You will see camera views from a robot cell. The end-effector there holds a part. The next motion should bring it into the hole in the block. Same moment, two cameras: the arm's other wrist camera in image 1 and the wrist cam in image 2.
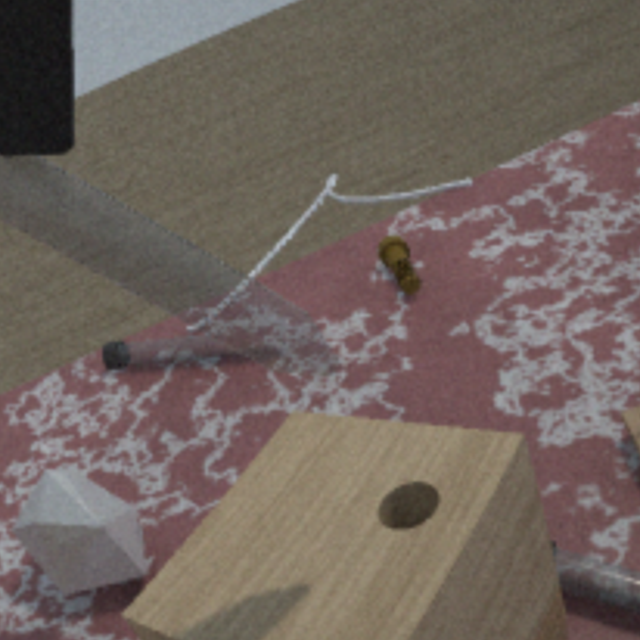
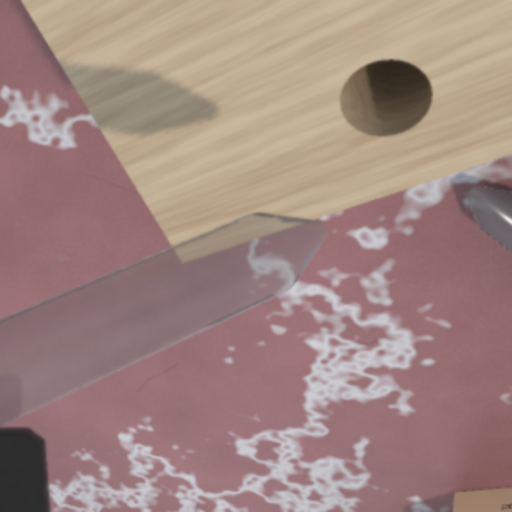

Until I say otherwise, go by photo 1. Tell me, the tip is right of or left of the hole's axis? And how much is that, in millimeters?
Left, 2.6 mm
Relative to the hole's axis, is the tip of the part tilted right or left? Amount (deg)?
Right, 31°
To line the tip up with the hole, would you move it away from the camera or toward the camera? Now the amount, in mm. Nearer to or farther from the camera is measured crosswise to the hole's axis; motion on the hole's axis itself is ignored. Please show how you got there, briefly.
Photo 1: tip at [335, 368], hole at [408, 505]
Photo 2: tip at [318, 230], hole at [385, 98]
Let g be the gap along the axis, d the offset away from photo 1's camera, and s the offset to the right in photo 1
s ≈ -2.6 mm
In photo 1 it looks 26.2 mm out along the axis: 0.74 g + 0.68 d + 0.01 s = 26.2
In photo 2 it looks 17.8 mm out along the axis: 0.45 g - 0.88 d + 0.13 s = 17.8
Solving: g = 37.0 mm, d = -1.7 mm
So: Away, 1.7 mm
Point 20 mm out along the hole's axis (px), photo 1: [378, 431]
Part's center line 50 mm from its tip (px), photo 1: [80, 221]
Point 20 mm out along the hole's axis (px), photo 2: [363, 163]
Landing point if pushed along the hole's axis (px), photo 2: [363, 102]
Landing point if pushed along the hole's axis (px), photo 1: [398, 515]
